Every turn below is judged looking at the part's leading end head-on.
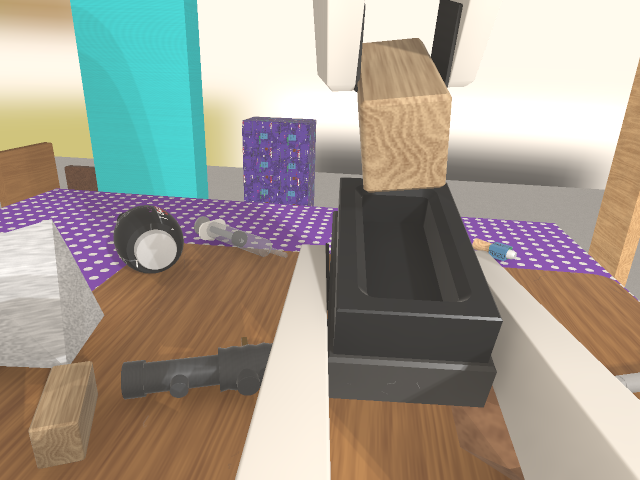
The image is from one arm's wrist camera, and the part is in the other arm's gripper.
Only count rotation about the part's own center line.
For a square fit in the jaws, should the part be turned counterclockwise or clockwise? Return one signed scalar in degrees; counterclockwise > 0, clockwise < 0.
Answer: -15.3

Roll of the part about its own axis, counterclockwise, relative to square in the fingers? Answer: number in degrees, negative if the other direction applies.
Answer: 15.3

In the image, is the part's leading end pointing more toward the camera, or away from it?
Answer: away
